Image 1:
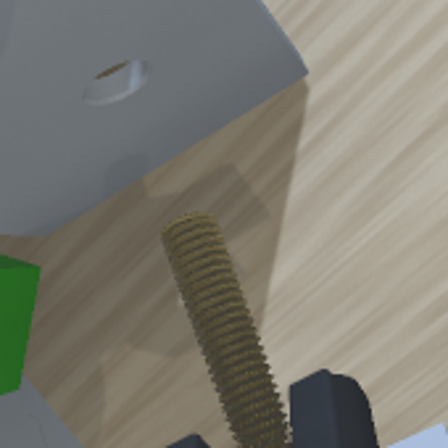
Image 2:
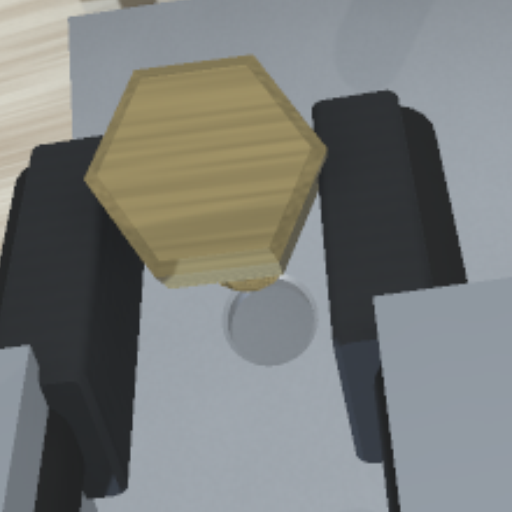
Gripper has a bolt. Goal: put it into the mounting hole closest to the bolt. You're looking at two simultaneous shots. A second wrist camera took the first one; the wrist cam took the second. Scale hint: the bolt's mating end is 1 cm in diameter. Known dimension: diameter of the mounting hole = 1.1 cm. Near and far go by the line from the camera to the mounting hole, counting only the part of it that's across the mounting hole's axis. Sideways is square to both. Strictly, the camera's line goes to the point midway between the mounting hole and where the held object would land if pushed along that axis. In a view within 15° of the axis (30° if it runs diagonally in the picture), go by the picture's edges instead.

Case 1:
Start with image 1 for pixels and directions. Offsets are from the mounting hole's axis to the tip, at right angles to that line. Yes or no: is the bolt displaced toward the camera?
No
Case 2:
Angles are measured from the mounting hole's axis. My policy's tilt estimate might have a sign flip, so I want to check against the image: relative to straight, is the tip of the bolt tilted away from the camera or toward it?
The tip is tilted away from the camera.
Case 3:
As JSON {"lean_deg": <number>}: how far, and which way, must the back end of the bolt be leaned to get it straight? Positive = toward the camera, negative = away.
{"lean_deg": -11.4}
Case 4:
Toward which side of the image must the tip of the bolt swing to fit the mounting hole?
Left
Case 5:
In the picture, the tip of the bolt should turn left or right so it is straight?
left
